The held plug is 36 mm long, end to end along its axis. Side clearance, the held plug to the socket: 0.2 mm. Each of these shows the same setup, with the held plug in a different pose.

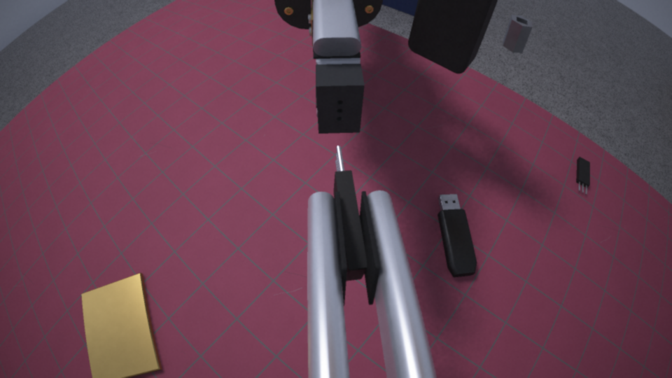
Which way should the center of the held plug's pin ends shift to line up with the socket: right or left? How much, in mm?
Right, 1.4 mm

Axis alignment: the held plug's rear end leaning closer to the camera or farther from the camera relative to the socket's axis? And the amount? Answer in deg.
Farther, 3°
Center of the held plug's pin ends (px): [337, 154]

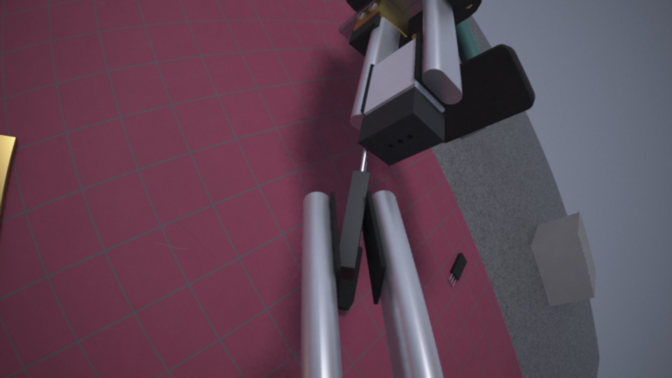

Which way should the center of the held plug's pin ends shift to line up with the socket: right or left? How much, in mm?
Right, 9.3 mm

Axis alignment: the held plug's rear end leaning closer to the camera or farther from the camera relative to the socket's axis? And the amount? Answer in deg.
Farther, 1°
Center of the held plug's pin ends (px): [365, 155]
